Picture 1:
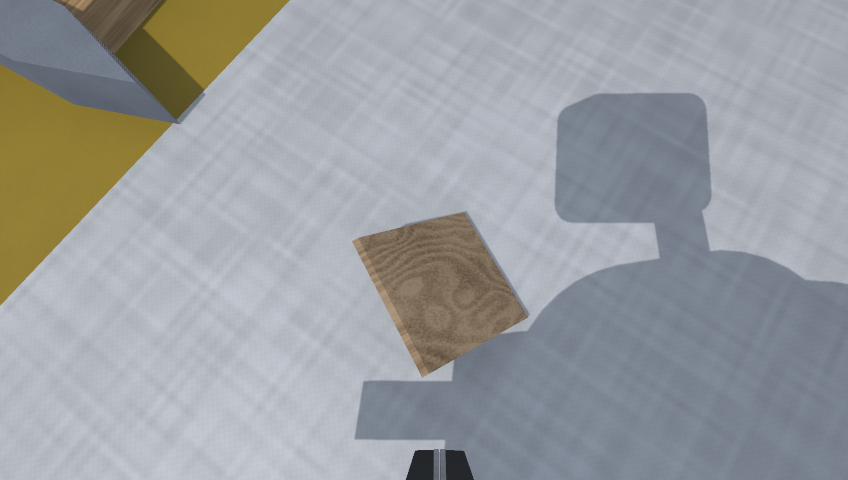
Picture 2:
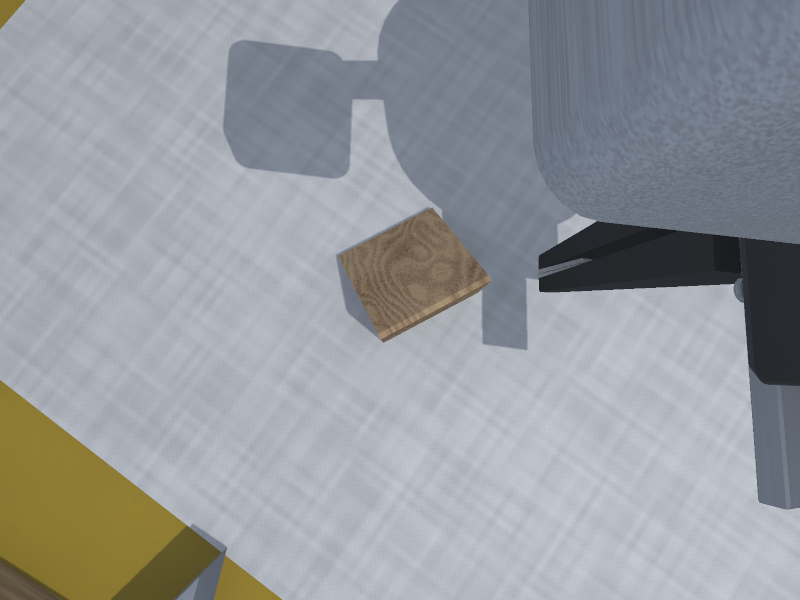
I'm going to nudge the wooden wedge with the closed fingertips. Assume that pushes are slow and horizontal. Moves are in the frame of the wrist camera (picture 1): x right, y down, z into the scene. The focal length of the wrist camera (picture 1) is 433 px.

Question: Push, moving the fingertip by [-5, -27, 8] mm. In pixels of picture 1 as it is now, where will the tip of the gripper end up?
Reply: [420, 351]

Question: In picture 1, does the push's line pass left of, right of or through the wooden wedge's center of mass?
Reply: Left of it

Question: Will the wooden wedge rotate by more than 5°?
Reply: Yes.

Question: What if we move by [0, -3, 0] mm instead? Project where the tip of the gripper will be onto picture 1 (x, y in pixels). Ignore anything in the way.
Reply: [439, 444]

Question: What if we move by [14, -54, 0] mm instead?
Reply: [490, 255]
